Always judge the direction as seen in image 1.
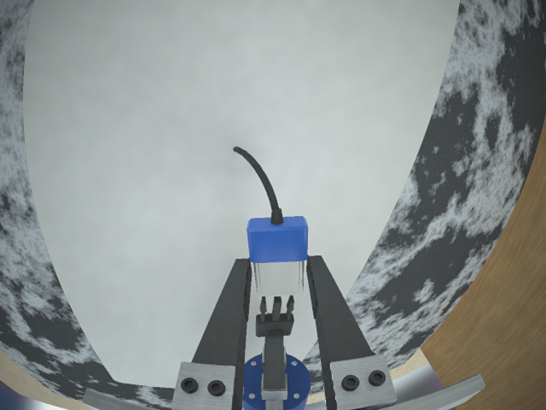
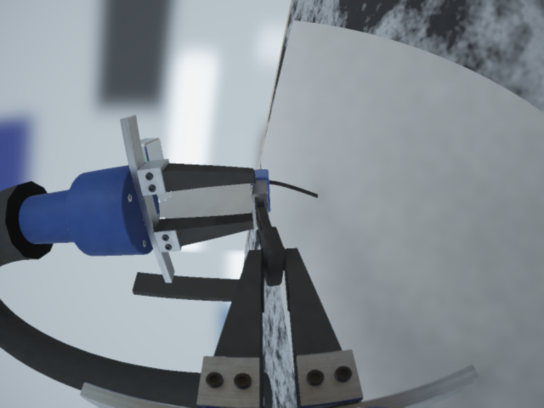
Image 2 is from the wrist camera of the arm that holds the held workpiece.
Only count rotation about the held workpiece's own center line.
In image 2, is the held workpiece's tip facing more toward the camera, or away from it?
Away

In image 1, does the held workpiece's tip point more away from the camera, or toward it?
Toward

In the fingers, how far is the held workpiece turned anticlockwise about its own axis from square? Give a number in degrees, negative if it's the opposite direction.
6

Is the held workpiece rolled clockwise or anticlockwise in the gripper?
Anticlockwise
